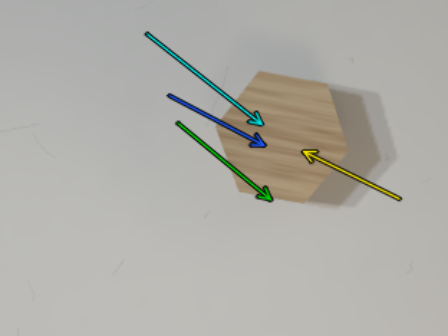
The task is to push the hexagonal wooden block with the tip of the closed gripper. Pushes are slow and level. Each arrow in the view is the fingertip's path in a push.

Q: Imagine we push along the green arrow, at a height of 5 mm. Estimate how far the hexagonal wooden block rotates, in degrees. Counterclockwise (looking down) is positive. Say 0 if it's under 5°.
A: 53
